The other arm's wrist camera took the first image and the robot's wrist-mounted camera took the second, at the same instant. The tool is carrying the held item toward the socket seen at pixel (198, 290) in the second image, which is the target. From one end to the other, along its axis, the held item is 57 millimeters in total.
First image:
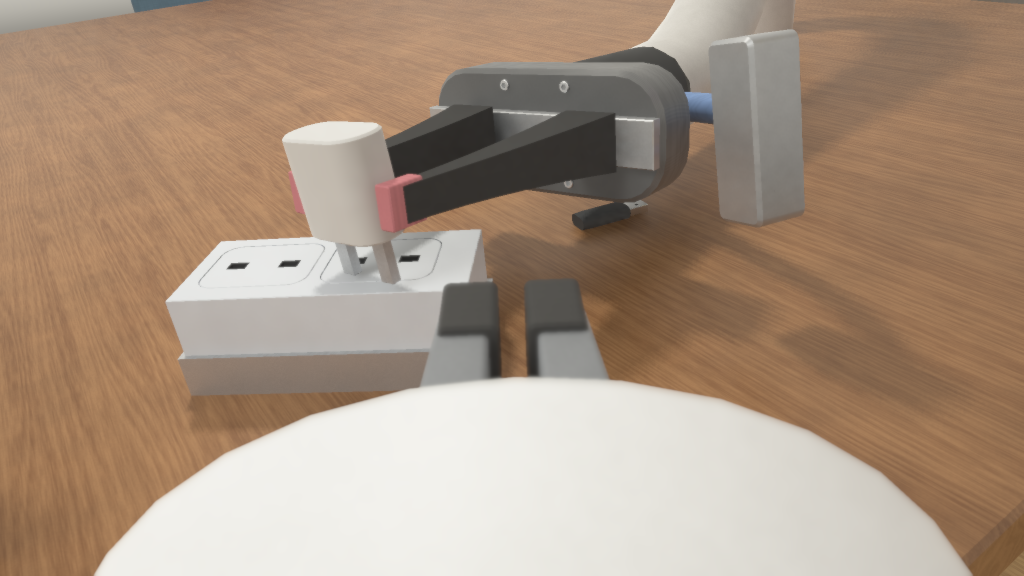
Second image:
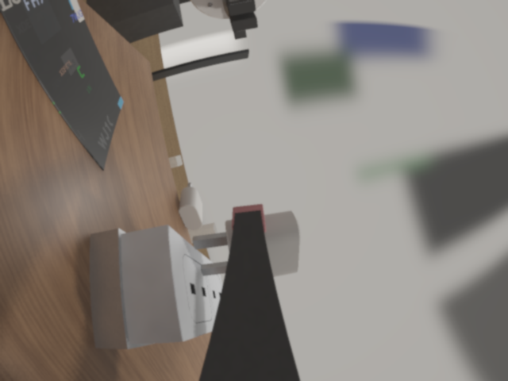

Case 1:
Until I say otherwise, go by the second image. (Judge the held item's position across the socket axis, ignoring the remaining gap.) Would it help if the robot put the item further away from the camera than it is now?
No

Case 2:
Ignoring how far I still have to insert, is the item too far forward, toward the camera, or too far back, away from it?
It's too far back.

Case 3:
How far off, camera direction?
2.9 mm too far from the camera.

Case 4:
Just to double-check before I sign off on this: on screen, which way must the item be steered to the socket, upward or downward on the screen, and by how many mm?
Downward, 18.8 mm

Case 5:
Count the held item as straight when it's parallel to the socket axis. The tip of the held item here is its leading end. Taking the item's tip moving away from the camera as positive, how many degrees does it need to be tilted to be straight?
5°

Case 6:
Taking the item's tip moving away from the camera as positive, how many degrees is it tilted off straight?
-5°

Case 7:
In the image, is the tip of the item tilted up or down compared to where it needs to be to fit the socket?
up
